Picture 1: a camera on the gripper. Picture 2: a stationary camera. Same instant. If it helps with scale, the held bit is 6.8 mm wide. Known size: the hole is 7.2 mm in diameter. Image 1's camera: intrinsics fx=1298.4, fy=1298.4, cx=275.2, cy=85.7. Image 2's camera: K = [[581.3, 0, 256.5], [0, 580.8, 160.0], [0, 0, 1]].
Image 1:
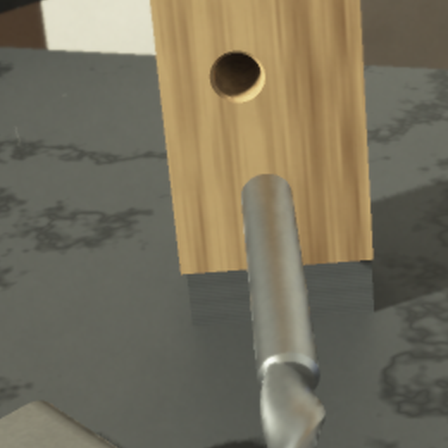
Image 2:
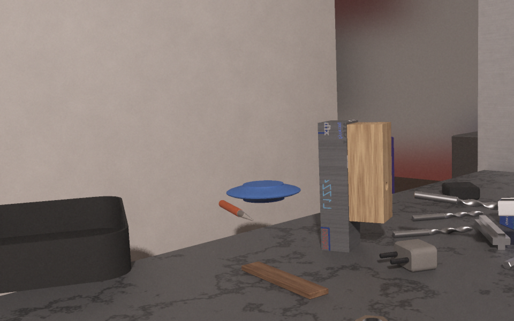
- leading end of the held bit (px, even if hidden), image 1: [266, 192]
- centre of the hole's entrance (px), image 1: [237, 76]
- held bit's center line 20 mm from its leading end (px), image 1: [277, 282]
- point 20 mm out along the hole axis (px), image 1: [237, 130]
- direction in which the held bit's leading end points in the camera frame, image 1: [-0.07, -0.46, 0.88]
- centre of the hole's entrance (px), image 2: [386, 186]
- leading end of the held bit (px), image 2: [414, 194]
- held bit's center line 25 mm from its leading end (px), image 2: [442, 198]
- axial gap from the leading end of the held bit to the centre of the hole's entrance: 24.7 mm
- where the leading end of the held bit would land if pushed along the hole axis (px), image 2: [387, 193]
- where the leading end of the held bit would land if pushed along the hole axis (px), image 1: [262, 120]
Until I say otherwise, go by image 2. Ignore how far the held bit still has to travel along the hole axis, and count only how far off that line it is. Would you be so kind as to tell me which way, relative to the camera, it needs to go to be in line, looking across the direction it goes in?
Toward the camera
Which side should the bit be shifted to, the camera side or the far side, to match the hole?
The camera side, 4.5 mm.
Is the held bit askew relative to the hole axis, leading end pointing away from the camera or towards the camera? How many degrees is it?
3° towards
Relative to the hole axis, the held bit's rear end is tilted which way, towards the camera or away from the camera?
away
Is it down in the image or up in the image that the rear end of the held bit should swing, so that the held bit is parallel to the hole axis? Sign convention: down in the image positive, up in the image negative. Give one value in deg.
-6
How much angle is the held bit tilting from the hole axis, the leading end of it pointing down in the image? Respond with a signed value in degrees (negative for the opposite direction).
-6
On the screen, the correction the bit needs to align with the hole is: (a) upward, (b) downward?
(a) upward
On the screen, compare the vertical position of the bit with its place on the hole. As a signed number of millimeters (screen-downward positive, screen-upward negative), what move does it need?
-6.7 mm
